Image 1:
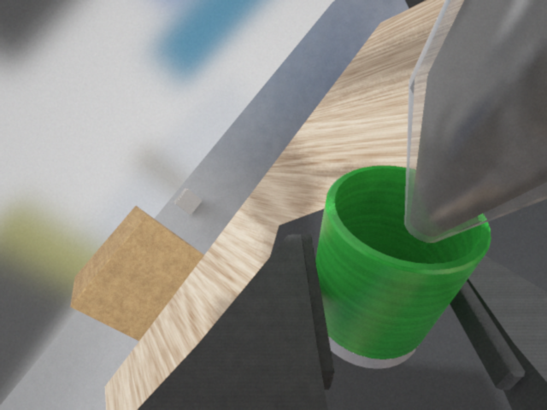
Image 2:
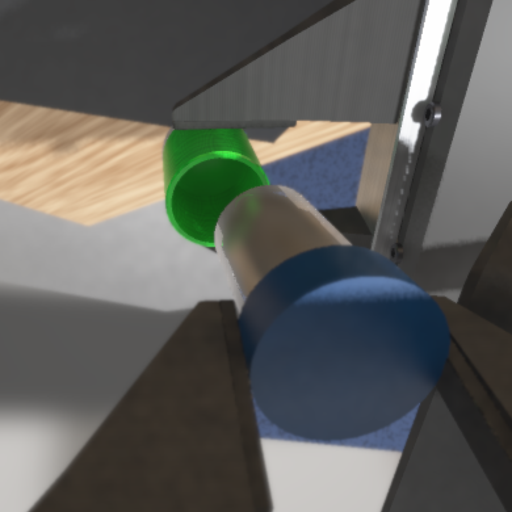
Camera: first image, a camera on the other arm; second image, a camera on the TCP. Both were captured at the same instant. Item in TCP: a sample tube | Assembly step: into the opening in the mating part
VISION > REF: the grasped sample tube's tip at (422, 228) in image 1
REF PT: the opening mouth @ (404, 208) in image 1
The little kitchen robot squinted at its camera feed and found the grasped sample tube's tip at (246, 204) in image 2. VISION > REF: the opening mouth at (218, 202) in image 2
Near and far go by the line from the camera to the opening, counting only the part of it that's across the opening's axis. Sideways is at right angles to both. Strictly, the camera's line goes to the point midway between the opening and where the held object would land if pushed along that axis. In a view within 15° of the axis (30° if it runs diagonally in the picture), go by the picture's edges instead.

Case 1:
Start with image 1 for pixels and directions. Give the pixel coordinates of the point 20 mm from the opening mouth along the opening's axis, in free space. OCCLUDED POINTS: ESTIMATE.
(457, 74)
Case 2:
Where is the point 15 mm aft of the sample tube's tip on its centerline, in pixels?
(492, 132)
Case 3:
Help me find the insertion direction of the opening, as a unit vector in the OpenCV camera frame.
[0.00, 0.74, 0.67]
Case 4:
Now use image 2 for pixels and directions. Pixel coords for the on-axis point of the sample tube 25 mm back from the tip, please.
(276, 251)
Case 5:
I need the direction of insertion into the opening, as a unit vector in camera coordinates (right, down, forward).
[-0.04, -0.56, 0.83]
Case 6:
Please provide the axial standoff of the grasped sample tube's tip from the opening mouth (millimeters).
1.7
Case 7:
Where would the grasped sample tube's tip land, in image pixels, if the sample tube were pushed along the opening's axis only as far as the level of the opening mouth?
(244, 200)
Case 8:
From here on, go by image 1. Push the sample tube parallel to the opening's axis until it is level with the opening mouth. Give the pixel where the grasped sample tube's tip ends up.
(418, 237)
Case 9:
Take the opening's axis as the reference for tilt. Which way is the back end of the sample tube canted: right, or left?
It's canted right.
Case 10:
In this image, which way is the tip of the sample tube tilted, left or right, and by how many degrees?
Left, 8 degrees
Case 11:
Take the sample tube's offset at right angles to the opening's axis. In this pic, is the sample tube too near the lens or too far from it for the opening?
Too near
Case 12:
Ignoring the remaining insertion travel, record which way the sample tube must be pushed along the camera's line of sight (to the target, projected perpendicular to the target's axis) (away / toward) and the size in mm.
Away, 4.9 mm
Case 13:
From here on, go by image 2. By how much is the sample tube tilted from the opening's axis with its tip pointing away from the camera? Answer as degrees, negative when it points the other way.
+7
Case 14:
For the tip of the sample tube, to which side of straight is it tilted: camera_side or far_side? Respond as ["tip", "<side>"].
["tip", "far_side"]
